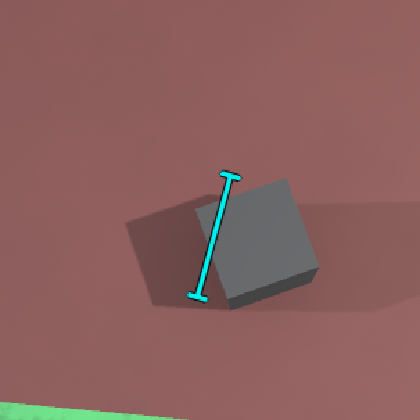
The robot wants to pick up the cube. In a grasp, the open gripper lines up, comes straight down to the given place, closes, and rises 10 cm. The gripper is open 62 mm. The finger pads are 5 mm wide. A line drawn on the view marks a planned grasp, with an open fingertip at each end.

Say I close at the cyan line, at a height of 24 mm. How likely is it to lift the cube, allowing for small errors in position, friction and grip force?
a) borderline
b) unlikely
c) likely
b
